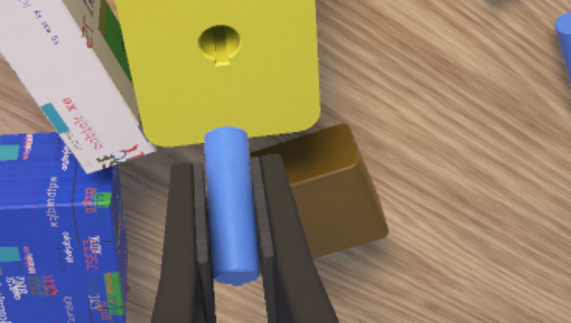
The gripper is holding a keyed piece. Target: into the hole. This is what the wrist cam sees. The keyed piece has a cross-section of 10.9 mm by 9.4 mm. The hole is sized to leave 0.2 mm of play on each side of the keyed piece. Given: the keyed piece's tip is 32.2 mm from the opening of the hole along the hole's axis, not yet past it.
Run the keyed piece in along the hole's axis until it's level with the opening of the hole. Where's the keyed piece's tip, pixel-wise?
(216, 45)
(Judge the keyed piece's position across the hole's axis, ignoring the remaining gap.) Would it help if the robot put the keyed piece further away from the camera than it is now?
No
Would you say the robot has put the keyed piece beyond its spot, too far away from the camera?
Yes
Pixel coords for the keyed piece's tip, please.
(225, 135)
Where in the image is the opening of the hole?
(219, 43)
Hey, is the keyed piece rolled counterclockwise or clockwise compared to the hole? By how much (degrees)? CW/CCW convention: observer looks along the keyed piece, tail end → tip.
clockwise, 1.8°
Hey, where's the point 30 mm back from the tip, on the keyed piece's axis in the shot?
(236, 274)
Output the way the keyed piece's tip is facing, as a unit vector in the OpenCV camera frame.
[-0.04, -0.85, 0.53]
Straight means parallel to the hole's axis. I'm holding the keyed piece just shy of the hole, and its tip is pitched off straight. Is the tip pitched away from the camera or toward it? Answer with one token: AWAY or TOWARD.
TOWARD
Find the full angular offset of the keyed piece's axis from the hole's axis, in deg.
21.5°
